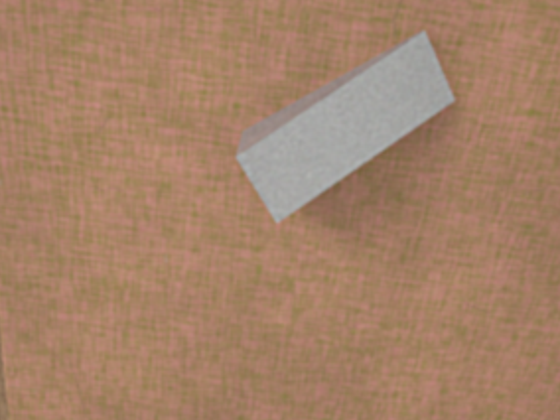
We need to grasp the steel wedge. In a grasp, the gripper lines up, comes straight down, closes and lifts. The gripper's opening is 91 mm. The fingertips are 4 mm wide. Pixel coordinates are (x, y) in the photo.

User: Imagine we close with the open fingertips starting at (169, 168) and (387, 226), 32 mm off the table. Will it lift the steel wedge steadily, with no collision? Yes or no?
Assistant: No
